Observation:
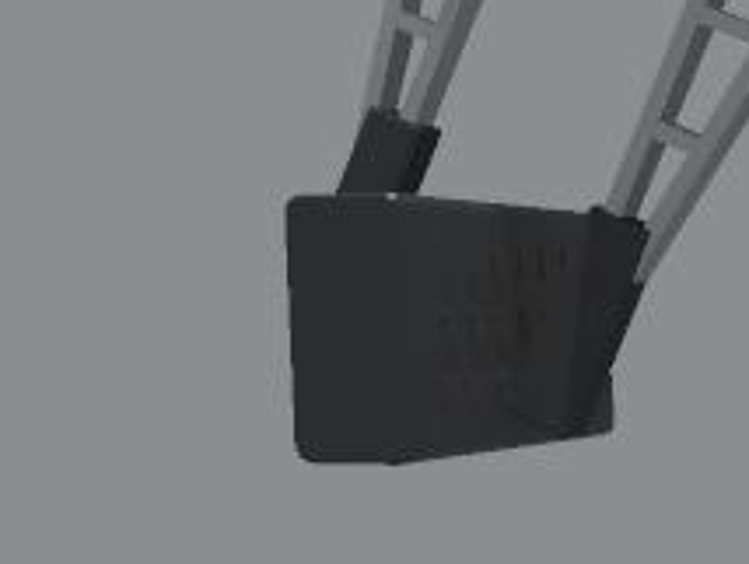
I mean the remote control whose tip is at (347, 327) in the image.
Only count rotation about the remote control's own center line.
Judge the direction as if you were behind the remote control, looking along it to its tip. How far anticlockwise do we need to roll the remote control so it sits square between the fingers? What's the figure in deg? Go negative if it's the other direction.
26
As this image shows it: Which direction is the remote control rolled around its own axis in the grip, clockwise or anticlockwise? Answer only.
anticlockwise
